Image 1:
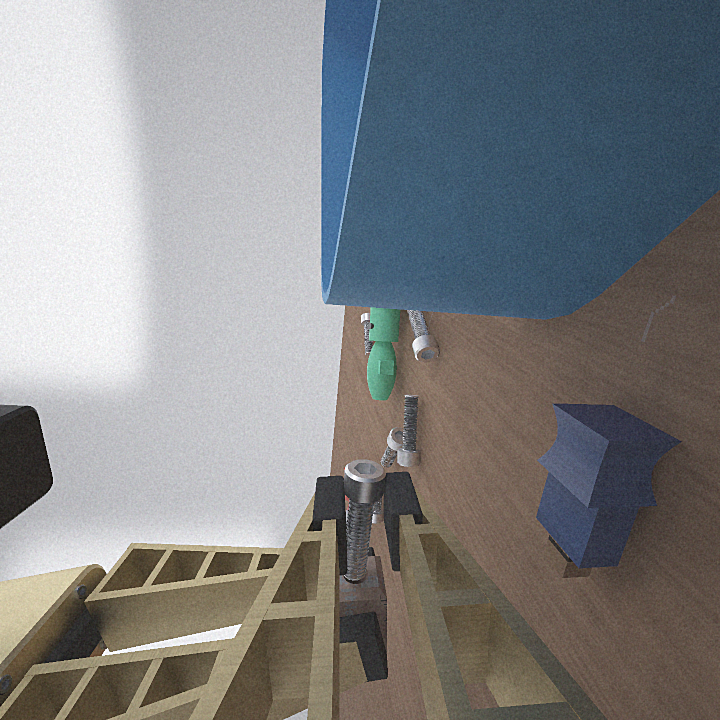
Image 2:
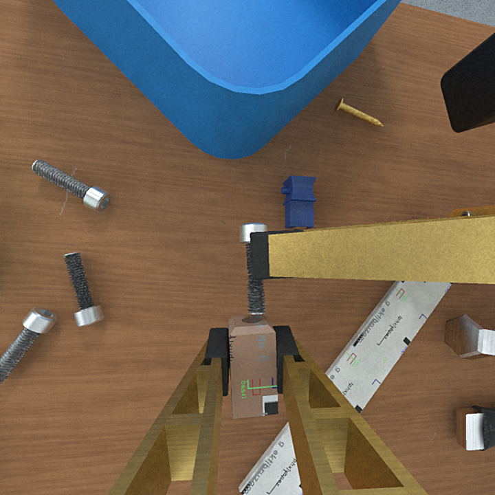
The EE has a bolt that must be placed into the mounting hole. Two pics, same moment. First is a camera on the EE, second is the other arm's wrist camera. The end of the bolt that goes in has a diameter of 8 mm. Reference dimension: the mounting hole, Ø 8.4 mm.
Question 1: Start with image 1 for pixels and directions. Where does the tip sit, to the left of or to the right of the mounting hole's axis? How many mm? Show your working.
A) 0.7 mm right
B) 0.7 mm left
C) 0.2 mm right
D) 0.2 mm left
Tip at (353,571), mounting hole at (355,573)
Gap along the axis ≈ 3.1 mm
Pushed straight in, it lands at (353,579)
Its miss has a component of 2.0 px to the left
Scale that way ≈ 3.04 px/mm
Offset = 2.0 / 3.04 = 0.7 mm
=> B

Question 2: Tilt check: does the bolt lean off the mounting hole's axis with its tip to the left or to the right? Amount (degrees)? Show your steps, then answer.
Tip at (353,571)
30 mm back along its center line: (363,490)
If it were straight, that would be at (352,489)
The difference has a component of 11.1 px to the right
At about 3.28 px/mm, that's 11.1 / 3.28 = 3.4 mm
Its rear end leans asin(3.4 / 30) = 7° that way, so its tip points to the left
=> Left, 7°

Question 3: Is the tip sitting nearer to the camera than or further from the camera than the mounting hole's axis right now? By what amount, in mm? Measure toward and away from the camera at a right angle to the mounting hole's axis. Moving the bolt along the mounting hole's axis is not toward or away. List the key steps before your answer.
Image 1: tip at (353,571), mounting hole at (355,573)
Image 2: tip at (256,312), mounting hole at (251,319)
Let g be the gap along the axis, d the offset away from image 1's camera, and s the offset to the right in image 1
s ≈ -0.7 mm
In image 1 it looks 0.7 mm out along the axis: 0.73 g + 0.69 d = 0.7
In image 2 it looks 2.3 mm across the axis (right is positive): -1.0 d - 0.07 s = 2.3
Solving: g = 3.1 mm, d = -2.3 mm
=> Nearer, 2.3 mm

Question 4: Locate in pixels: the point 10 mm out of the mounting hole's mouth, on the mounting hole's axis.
(355,548)

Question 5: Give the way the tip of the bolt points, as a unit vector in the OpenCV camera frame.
[-0.10, 0.96, 0.25]

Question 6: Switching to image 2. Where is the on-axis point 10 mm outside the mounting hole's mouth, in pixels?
(250,296)

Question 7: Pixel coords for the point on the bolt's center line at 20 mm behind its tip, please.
(255,265)

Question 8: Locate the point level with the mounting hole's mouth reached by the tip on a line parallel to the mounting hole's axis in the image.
(256,320)

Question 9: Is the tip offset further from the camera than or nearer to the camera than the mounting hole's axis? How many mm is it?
Nearer, 0.5 mm

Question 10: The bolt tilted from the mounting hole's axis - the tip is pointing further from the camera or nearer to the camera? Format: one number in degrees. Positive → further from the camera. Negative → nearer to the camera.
-6

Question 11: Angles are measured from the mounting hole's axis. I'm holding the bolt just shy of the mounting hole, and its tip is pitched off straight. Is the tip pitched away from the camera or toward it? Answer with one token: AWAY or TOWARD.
TOWARD
